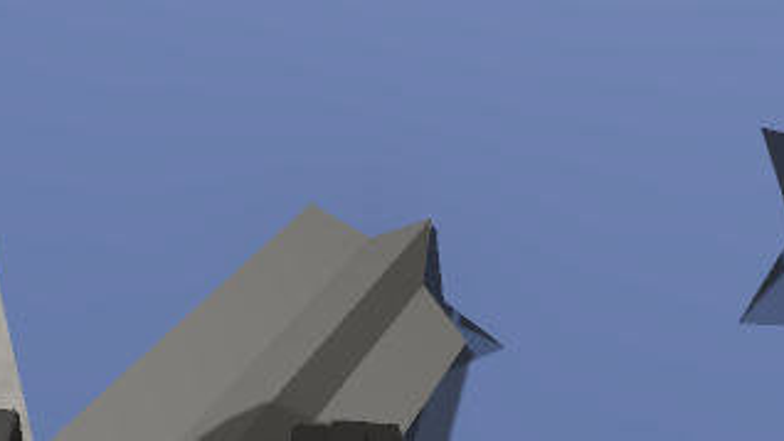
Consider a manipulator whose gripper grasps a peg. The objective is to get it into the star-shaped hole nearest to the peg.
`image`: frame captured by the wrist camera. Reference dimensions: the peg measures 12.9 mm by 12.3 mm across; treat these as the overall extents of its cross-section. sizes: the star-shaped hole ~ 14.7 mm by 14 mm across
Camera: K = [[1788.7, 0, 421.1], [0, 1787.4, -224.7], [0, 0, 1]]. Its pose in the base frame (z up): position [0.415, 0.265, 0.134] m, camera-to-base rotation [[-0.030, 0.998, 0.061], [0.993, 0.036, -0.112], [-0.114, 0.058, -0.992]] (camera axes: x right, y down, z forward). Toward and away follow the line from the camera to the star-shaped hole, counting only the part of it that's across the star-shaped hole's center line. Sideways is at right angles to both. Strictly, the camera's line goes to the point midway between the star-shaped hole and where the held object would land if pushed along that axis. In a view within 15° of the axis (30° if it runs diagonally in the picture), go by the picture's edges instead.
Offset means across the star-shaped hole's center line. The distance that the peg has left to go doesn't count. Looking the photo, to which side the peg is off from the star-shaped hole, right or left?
Left
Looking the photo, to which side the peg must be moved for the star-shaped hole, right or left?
Right
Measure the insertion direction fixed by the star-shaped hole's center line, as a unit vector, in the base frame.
[0.00, 0.00, -1.00]
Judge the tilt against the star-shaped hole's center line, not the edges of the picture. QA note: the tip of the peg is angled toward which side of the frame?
Right
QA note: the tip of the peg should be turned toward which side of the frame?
Left
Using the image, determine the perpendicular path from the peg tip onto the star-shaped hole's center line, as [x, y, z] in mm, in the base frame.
[3.2, 0.9, 0.0]
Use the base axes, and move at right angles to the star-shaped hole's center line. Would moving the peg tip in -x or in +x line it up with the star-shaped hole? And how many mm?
+x, 3.2 mm
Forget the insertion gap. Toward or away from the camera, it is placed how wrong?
Too much toward the camera
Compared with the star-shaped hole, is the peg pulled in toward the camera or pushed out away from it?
Pulled in
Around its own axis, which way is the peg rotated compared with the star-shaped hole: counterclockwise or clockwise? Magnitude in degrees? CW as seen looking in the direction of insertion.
clockwise, 14°
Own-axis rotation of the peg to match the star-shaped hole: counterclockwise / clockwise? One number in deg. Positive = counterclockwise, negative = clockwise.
14
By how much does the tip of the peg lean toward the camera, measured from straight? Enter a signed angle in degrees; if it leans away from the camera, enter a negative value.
5°
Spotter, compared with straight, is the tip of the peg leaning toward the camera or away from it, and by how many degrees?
Toward the camera, 5°
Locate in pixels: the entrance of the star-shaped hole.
(387, 330)
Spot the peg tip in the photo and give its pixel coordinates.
(369, 293)
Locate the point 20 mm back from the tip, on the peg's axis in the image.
(250, 431)
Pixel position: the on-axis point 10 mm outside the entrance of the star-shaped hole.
(364, 392)
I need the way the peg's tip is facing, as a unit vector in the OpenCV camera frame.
[0.29, -0.09, 0.95]
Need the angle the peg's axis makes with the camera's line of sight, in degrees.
28°
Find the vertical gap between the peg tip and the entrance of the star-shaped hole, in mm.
2.3 mm
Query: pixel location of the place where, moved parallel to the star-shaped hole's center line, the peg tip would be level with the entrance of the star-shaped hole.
(375, 281)
